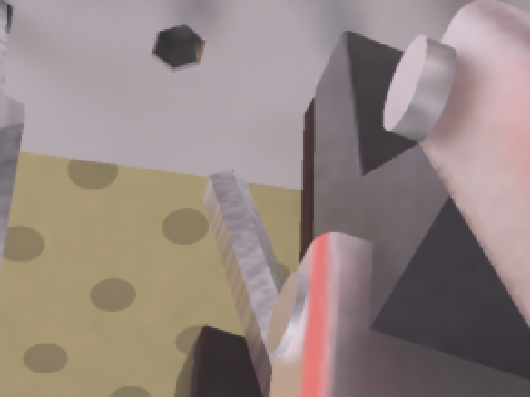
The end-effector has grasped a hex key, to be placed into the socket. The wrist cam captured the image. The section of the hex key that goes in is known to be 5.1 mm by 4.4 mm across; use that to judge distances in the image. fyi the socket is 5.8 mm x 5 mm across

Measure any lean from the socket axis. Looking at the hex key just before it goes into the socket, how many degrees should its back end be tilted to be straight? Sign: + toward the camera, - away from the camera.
-14°
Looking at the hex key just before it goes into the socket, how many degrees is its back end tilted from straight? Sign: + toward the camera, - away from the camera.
+14°
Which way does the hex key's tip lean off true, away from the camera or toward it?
Away
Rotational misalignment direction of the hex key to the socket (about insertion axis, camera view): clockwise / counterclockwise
clockwise
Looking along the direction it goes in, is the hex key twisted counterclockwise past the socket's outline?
No.
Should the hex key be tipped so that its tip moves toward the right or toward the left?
Its tip should move toward the right.
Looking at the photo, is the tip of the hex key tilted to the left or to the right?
To the left.
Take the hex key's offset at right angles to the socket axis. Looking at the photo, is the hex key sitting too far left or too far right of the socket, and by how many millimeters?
Too far right, 2.5 mm
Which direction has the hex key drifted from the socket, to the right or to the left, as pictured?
It has drifted to the right.
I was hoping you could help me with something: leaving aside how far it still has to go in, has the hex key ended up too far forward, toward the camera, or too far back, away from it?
back
